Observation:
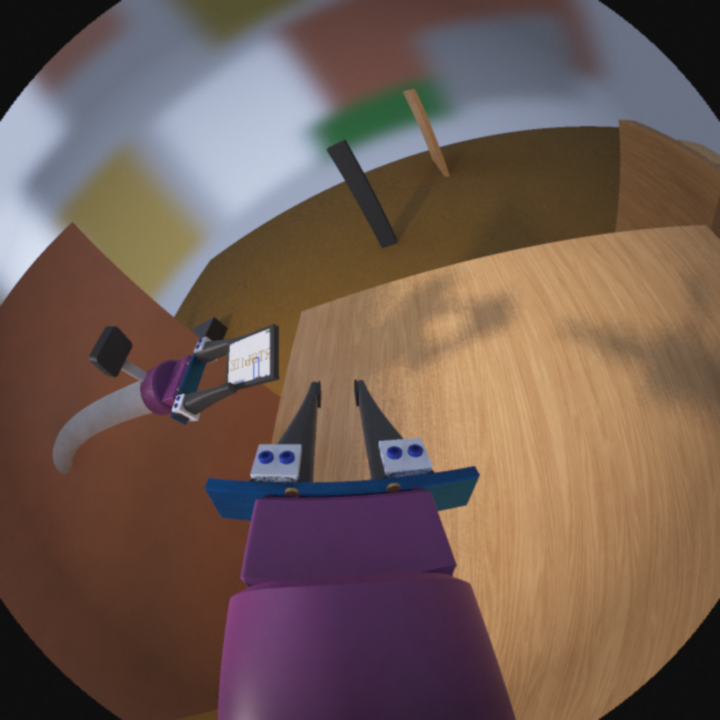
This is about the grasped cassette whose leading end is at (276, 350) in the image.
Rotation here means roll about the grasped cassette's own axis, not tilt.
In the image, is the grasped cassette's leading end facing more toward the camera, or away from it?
toward

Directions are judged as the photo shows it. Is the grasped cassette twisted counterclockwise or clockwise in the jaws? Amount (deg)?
counterclockwise, 18°

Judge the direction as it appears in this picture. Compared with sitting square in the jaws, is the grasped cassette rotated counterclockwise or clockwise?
counterclockwise

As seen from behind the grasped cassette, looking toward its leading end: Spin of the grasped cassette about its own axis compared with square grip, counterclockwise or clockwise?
clockwise
